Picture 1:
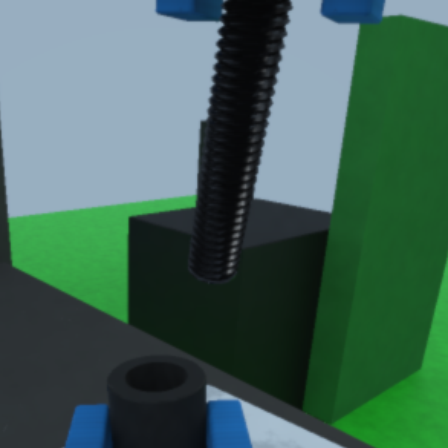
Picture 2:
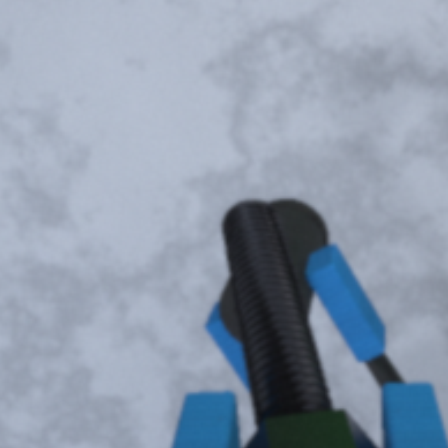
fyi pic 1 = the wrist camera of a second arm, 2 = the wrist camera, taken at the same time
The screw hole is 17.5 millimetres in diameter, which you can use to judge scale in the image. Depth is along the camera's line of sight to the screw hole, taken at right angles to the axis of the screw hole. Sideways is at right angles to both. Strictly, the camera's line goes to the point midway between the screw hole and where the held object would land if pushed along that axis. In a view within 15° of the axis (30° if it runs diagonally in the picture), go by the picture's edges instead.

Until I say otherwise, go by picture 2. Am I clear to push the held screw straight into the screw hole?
Not yet. Swing the held screw's tail end 20 degrees left and 8 degrees closer to the camera, pivoting on its tip. Move the held screw 12.0 mm right and 33.2 mm farther from the camera. Then slide it straight in.

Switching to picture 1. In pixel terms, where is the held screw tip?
(212, 269)

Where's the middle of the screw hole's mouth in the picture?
(156, 376)

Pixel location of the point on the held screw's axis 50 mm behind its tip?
(239, 109)

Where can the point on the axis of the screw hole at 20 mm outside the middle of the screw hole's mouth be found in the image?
(152, 308)

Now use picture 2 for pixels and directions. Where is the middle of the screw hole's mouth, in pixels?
(263, 311)

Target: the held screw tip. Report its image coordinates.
(251, 223)

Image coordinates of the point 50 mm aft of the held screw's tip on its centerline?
(280, 355)

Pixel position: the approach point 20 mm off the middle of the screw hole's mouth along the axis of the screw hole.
(253, 342)

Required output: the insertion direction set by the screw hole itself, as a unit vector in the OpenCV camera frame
[0.09, -0.40, 0.91]

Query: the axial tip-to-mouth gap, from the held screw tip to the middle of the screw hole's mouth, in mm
20.6 mm

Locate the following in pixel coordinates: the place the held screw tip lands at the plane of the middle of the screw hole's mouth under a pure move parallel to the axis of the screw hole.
(262, 198)

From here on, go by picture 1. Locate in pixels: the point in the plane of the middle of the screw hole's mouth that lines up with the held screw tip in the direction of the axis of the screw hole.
(212, 330)

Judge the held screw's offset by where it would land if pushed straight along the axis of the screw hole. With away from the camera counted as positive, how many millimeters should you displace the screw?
-30.9 mm

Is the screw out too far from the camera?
Yes
